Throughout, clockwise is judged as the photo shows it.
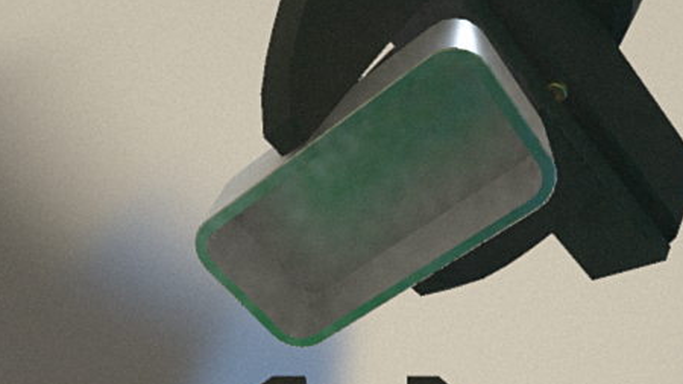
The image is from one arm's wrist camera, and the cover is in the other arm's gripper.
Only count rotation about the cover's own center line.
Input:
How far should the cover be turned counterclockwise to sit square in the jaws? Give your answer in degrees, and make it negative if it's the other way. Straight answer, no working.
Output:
+4
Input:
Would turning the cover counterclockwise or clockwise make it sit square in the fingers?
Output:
counterclockwise
